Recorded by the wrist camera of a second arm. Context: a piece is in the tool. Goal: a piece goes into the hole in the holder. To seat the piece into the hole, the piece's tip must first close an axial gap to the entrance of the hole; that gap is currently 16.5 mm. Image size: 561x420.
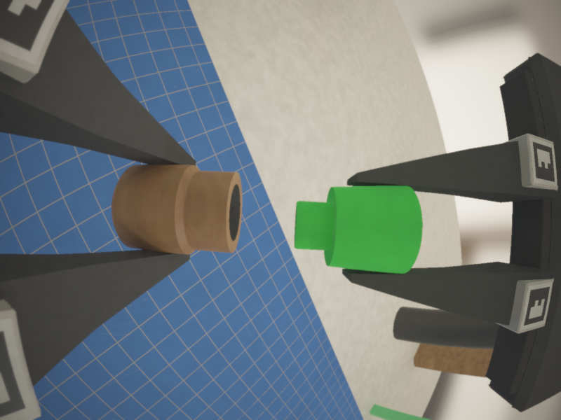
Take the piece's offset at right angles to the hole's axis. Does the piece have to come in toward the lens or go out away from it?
in
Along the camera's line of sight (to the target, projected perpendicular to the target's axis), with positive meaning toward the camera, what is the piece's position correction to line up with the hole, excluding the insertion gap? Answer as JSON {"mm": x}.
{"mm": 3.7}
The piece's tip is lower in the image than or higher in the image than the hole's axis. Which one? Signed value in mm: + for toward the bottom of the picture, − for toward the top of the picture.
+2.4
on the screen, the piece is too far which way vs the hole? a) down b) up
a
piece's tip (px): (295, 224)
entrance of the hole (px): (235, 212)
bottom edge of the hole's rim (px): (233, 241)
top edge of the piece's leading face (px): (296, 201)
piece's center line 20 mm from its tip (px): (364, 228)
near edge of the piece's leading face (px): (296, 225)
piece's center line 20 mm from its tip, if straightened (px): (364, 228)
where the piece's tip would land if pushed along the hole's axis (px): (237, 221)
